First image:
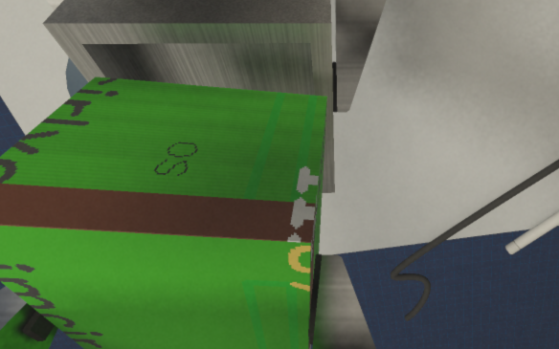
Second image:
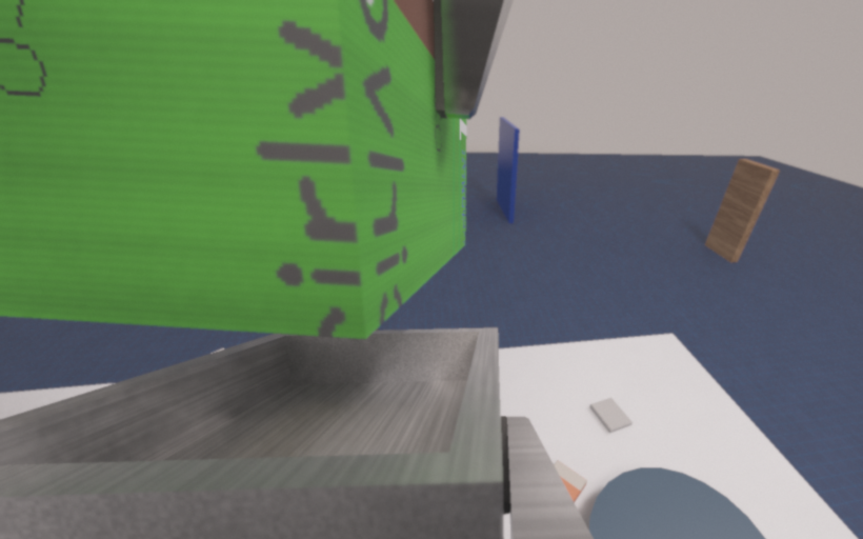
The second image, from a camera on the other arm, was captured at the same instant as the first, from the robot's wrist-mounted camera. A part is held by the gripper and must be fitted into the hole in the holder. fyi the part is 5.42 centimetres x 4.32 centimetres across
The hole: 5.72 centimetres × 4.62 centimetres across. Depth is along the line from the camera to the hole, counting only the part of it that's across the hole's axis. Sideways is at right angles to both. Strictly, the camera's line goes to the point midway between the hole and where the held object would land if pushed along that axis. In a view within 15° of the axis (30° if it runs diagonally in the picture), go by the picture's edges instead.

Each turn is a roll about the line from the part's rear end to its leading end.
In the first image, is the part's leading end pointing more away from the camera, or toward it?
away

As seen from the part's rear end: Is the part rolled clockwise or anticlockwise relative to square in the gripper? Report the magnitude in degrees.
clockwise, 4°
